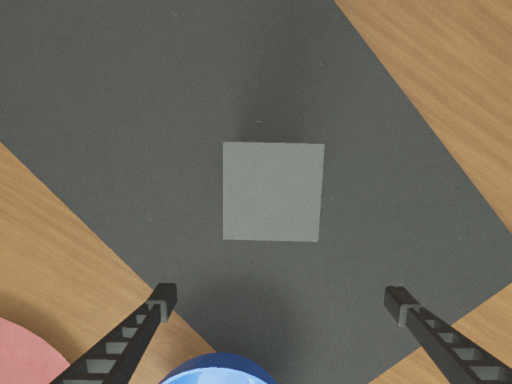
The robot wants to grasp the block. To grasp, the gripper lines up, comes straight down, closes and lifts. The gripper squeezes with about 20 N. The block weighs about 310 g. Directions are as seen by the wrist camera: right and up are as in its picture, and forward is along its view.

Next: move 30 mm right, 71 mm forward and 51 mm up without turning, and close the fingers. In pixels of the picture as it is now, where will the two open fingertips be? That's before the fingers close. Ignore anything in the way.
(248, 183) and (380, 185)

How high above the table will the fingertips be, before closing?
67 mm

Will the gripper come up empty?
Yes

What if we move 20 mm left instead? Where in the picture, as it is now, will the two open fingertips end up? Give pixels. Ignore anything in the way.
(132, 292) and (338, 295)

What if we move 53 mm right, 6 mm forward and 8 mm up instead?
(294, 270) and (493, 273)

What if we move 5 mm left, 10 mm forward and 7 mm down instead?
(172, 299) and (364, 302)

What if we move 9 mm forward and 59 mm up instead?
(182, 163) and (375, 165)

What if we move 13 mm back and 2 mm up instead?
(167, 299) and (397, 303)

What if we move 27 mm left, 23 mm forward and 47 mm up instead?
(139, 188) and (313, 190)

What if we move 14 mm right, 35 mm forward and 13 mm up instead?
(218, 247) and (379, 249)

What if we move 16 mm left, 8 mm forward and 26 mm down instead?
(149, 340) and (343, 343)
